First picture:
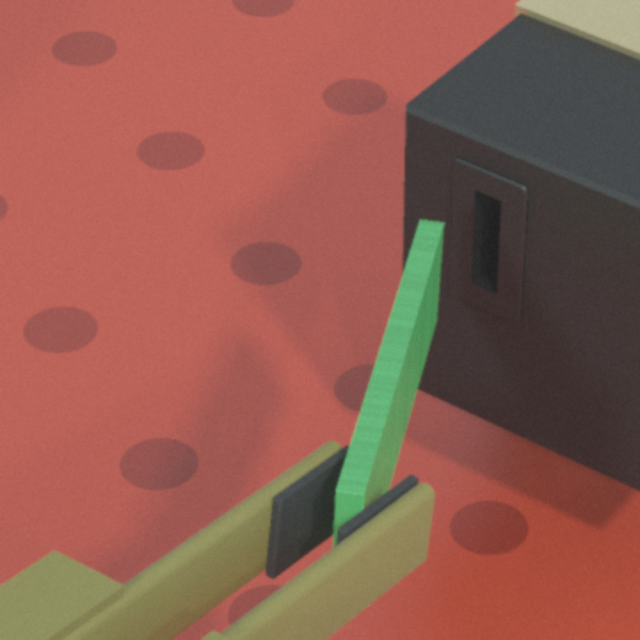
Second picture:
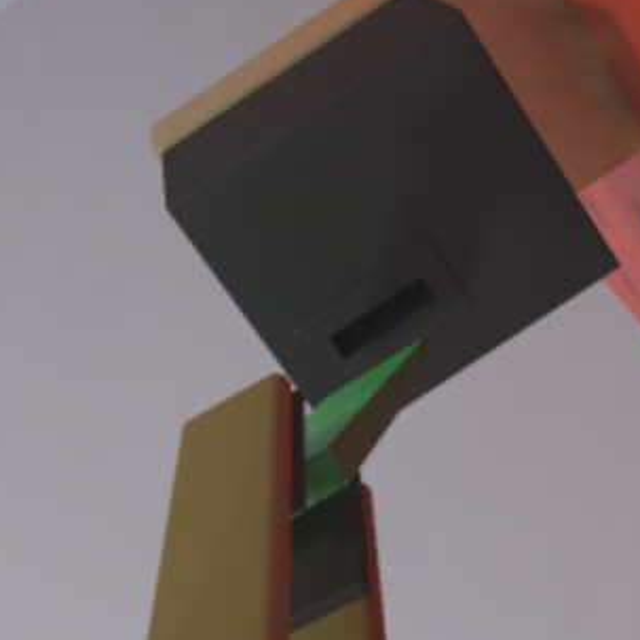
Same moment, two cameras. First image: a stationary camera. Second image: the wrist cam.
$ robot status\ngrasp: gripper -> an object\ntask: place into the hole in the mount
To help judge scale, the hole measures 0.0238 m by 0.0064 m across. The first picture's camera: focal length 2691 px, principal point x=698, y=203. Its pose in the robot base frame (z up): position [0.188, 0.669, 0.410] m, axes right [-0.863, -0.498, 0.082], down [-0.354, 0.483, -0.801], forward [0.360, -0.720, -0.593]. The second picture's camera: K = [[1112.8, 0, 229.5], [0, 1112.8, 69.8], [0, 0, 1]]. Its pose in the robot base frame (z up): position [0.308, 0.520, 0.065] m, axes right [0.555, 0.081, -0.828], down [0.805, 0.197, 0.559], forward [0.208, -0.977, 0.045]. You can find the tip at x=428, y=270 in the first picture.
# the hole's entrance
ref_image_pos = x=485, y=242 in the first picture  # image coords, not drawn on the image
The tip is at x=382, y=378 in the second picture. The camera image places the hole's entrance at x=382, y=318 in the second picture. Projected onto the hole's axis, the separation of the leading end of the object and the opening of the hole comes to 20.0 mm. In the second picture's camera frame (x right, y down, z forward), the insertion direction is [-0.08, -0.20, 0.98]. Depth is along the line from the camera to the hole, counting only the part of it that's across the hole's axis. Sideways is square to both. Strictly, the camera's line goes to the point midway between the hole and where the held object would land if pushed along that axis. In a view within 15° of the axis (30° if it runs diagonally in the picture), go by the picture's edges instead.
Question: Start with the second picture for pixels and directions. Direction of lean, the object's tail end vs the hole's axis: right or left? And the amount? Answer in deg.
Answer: 11° left
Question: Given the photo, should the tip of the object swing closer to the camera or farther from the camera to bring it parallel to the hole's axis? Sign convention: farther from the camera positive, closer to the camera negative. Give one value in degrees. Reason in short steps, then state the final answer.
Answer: Tip at x=382, y=378
50 mm back along its center line: x=331, y=433
If it were straight, that would be at x=452, y=533
The difference has a component of 120.8 px closer to the camera
At about 5.9 px/mm, that's 120.8 / 5.9 = 20.5 mm
Its tail end leans asin(20.5 / 50) = 24° that way, so its tip points farther from the camera
Final answer: -24
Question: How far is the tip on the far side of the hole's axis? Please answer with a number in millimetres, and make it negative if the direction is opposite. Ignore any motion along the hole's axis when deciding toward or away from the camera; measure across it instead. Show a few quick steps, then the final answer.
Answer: The second picture: tip at x=382, y=378, hole at x=382, y=318
The first picture: tip at x=428, y=270, hole at x=485, y=242
Let g be the gap along the axis, d the offset away from the second picture's camera, and s the offset to the right in the second picture
s ≈ -5.5 mm
In the second picture it looks 9.9 mm out along the axis: 0.45 g + 0.89 d + 0.02 s = 9.9
In the first picture it looks 11.9 mm out along the axis: 0.74 g + 0.3 d + 0.6 s = 11.9
Solving: g = 20.1 mm, d = 1.1 mm
Final answer: 1.1
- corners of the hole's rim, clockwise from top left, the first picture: x=474, y=189, x=501, y=201, x=496, y=294, x=470, y=283
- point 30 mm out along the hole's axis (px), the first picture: x=400, y=319
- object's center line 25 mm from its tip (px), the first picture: x=409, y=336
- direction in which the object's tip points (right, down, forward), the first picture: [0.06, -0.47, 0.88]
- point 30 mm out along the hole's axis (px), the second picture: x=417, y=385
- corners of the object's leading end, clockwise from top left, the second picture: x=328, y=396, x=422, y=338, x=436, y=359, x=341, y=417
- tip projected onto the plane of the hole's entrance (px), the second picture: x=361, y=334
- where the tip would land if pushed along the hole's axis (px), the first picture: x=485, y=220
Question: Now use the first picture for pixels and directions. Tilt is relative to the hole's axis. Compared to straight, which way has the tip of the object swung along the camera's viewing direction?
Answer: Away from the camera
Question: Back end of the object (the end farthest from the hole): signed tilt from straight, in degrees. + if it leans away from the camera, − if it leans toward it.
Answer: -22°
